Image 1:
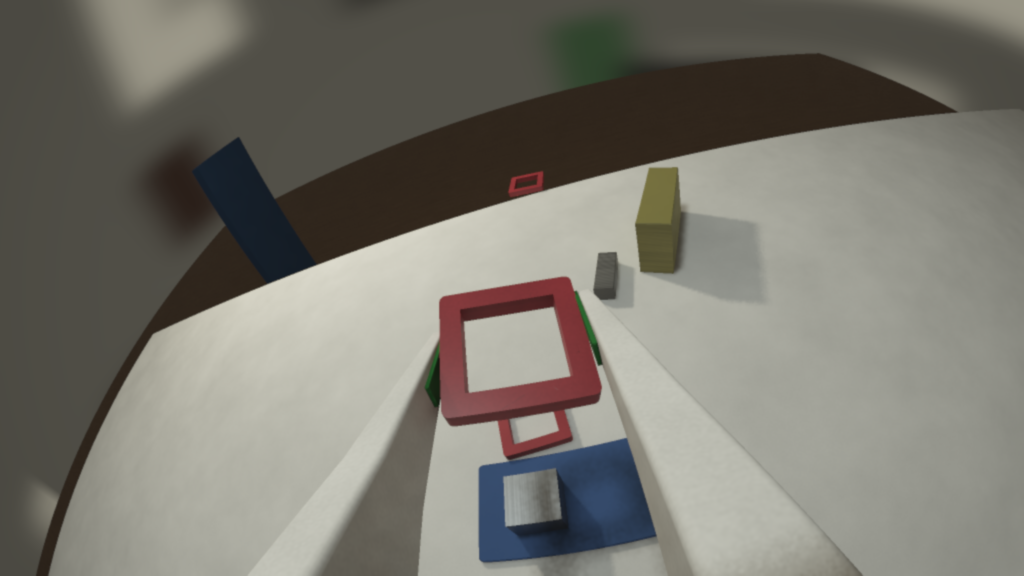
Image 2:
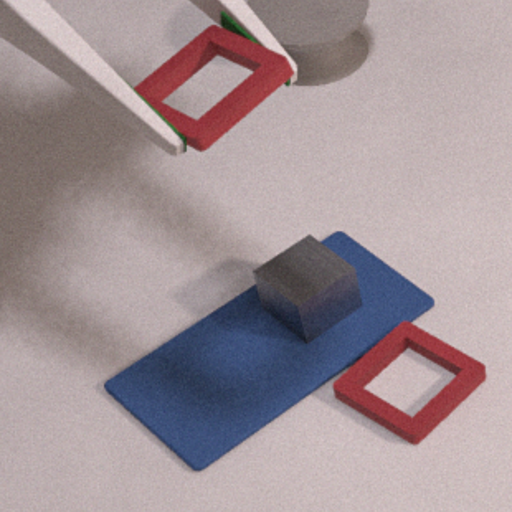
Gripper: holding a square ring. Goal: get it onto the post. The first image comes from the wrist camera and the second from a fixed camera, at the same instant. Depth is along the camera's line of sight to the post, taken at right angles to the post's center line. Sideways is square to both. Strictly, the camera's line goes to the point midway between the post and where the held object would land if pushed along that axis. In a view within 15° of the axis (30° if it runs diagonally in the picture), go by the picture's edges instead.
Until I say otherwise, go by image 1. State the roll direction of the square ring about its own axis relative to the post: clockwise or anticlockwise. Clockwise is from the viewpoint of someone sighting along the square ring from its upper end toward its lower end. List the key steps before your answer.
Across its lower end, its midline runs from [445, 363] to [584, 340]
Matched to the post, that would run from [445, 359] to [585, 343]
So it's rolled about 3° anticlockwise
So: anticlockwise

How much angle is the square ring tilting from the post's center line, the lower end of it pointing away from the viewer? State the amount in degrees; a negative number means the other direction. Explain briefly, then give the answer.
Lower end at [514, 352]
10 mm back along its center line: [510, 329]
If it were straight, that would be at [502, 326]
The difference has a component of 5.8 px toward the viewer
At about 2.94 px/mm, that's 5.8 / 2.94 = 2.0 mm
Its upper end leans asin(2.0 / 10) = 12° that way, so its lower end points away from the viewer
So: 12

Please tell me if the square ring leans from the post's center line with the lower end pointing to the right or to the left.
left
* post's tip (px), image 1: [531, 497]
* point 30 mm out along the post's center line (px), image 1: [511, 473]
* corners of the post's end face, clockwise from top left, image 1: [503, 476], [555, 468], [561, 518], [505, 526]
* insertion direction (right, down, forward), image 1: [0.28, 0.73, 0.62]
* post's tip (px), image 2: [303, 269]
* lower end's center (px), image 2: [211, 93]
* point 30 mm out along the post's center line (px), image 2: [287, 204]
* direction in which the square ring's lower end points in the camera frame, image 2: [0.22, 0.63, 0.74]
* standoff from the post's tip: 90.1 mm
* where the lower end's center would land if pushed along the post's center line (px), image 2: [270, 309]
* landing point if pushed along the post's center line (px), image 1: [572, 476]

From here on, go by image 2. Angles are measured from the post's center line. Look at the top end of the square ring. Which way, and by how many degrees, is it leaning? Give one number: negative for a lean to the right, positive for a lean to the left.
+13°
